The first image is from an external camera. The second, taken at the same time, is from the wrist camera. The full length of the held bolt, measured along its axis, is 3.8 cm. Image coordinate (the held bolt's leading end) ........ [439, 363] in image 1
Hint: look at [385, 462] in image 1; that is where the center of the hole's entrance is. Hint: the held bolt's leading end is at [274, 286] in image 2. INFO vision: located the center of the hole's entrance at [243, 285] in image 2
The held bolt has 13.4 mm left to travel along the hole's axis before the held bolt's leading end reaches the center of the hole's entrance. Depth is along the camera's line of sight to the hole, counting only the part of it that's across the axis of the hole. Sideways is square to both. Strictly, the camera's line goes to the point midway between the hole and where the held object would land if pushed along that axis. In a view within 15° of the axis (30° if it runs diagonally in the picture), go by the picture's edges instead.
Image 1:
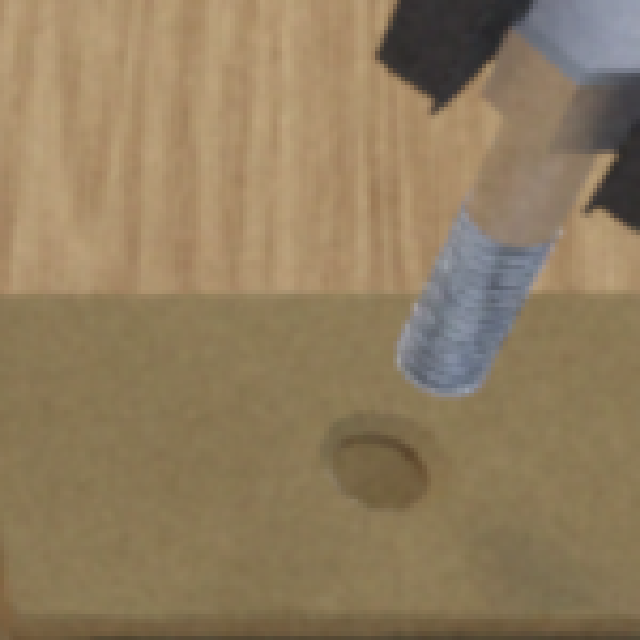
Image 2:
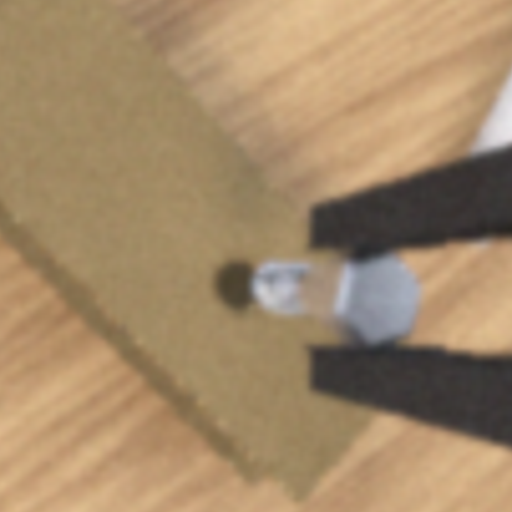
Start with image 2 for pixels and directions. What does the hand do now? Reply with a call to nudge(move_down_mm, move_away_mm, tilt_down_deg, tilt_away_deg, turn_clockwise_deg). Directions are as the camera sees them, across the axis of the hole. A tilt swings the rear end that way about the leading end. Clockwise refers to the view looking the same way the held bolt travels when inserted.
nudge(0.1, 0.0, -2, 1, 0)

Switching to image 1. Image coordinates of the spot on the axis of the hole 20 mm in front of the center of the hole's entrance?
[466, 311]

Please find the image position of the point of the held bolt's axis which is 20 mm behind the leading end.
[523, 193]

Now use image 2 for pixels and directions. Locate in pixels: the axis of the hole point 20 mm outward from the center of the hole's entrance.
[291, 287]

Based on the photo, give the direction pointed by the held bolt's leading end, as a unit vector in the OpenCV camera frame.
[-0.46, -0.06, 0.89]

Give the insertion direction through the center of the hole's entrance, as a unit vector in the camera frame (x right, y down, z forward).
[-0.47, -0.03, 0.88]

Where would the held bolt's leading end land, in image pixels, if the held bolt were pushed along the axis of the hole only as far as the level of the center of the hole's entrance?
[242, 284]

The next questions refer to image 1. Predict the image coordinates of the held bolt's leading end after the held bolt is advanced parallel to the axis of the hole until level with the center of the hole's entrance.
[386, 462]

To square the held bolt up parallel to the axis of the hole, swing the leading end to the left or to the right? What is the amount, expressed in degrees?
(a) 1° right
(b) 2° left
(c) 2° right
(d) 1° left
b

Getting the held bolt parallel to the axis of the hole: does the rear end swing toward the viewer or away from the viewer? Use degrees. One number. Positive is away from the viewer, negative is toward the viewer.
-1
